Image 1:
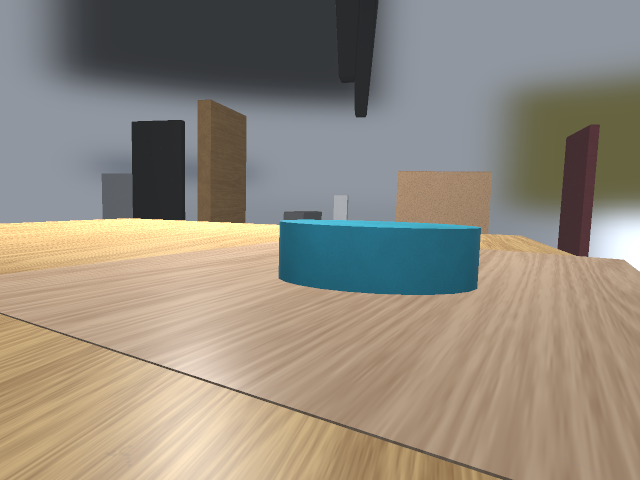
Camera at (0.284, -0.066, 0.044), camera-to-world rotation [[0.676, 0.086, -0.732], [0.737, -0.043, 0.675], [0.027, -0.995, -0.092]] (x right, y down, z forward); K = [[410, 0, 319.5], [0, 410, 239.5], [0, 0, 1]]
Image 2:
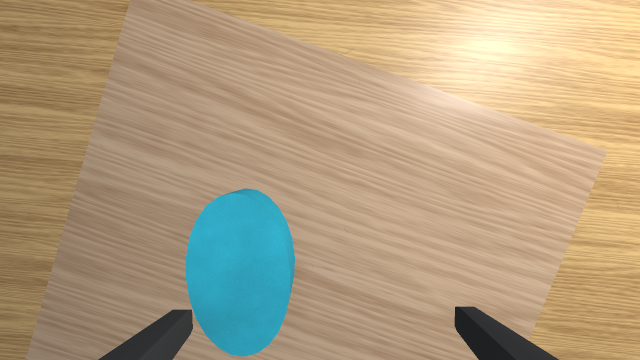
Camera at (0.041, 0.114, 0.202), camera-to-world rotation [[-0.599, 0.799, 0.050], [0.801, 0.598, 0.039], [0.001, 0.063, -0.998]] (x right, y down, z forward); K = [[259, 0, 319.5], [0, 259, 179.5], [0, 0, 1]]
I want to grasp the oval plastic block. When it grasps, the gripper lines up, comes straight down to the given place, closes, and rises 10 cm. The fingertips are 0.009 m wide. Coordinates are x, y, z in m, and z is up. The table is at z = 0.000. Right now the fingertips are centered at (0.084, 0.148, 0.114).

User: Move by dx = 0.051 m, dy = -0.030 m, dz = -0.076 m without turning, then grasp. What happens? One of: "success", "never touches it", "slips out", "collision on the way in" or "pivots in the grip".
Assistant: never touches it

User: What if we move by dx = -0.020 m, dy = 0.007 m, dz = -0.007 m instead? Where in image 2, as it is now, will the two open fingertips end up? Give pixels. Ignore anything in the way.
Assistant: (247, 276) and (491, 273)

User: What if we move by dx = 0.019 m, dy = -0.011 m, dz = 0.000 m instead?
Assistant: (136, 343) and (397, 340)
